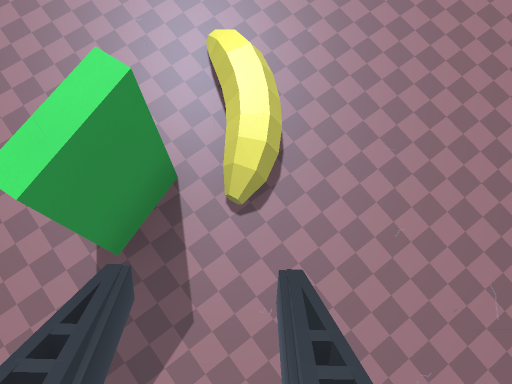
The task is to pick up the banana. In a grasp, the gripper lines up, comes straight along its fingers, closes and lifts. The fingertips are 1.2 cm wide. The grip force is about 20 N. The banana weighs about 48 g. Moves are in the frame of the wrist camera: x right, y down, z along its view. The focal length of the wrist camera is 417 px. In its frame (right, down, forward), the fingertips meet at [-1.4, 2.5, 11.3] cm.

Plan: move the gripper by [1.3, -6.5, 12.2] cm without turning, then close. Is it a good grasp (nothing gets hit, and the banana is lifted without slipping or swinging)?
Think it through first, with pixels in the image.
Open fingertips: [219, 119] and [288, 122]
Their height above the table: 1.0 cm
Way in: clear.
The fingers overlap it by 2.6 cm from their tips.
Width at the pads: 3.1 cm
Once gripped, the pads press on it head-on.
Weight: about 48 g
Center of mass: [246, 104]
The pads can hold that.
Answer: Yes
